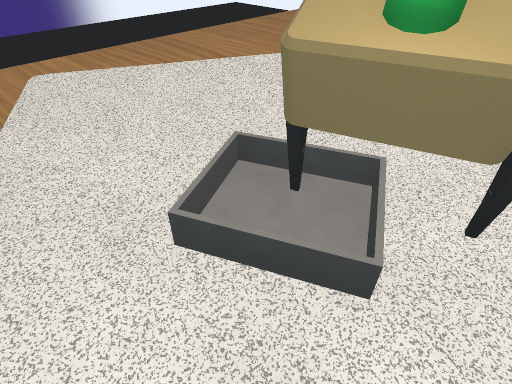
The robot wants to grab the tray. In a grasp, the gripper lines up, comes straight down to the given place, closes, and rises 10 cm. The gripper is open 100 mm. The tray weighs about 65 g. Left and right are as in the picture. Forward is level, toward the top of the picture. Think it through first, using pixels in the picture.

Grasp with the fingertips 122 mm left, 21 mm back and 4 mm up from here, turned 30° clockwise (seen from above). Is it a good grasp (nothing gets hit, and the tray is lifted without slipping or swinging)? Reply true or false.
Open fingertips: (138, 184) and (219, 289)
Their height above the table: 15 mm
Way in: clear.
The fingers overlap it by 10 mm from their tips.
They meet a corner or a slope.
That's too steep for friction to hold.
Answer: false
